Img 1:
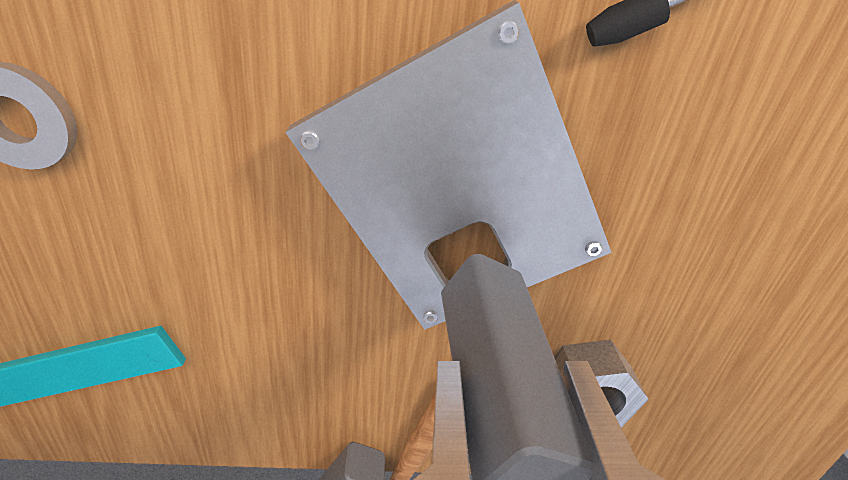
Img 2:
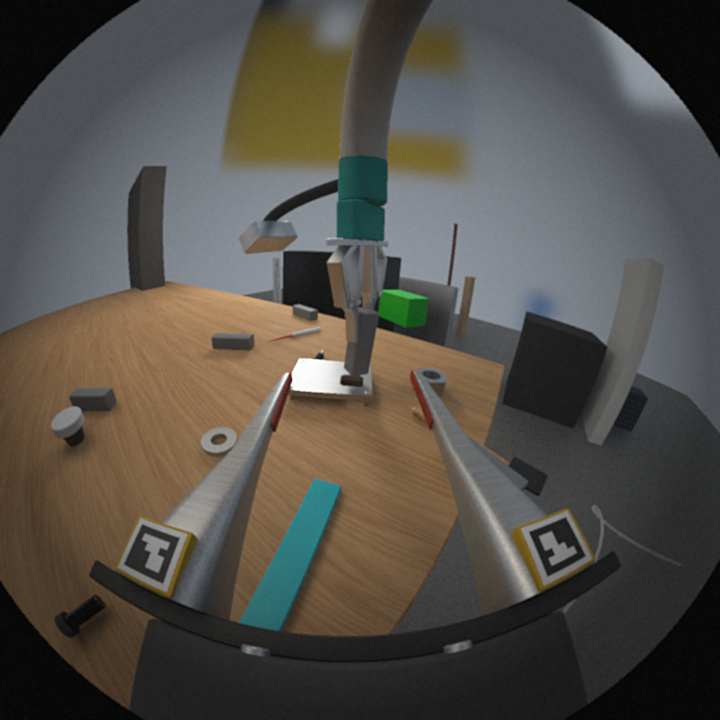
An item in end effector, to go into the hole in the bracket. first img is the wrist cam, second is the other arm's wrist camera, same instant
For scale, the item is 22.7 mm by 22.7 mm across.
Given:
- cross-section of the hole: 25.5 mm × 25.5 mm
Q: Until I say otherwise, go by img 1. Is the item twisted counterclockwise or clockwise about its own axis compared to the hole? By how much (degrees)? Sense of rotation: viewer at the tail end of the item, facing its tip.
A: Counterclockwise, 31.3 degrees
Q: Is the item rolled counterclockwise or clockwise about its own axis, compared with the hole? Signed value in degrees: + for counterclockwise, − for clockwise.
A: 31.3
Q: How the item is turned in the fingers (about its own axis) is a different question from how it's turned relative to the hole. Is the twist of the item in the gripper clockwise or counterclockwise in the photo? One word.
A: clockwise
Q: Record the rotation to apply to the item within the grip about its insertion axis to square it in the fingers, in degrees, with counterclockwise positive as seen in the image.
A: +31.4°
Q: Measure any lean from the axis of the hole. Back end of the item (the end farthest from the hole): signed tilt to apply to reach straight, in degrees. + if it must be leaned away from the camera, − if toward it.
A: -4.2°
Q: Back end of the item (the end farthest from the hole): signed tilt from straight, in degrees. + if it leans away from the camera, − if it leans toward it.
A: 4.2°
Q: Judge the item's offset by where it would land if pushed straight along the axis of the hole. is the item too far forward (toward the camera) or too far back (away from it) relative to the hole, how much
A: too far back, 2.8 mm
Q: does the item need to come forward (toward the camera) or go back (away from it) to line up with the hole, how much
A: forward, 2.8 mm
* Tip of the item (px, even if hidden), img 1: [480, 283]
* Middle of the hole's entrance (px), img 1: [468, 260]
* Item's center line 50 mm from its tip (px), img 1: [514, 406]
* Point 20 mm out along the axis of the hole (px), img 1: [475, 294]
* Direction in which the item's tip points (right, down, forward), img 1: [-0.08, -0.58, 0.81]
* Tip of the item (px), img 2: [355, 371]
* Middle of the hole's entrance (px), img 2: [352, 380]
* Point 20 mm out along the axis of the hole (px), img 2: [353, 364]
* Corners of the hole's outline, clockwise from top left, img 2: [341, 374], [363, 376], [363, 386], [340, 385]
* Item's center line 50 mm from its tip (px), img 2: [362, 329]
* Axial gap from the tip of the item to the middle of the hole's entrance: 11.3 mm
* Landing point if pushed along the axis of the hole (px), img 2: [355, 379]
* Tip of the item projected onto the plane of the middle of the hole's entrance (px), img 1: [476, 265]
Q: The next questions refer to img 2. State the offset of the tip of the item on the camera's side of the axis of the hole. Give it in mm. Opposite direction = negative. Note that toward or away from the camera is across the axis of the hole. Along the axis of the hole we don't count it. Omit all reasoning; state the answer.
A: -1.8
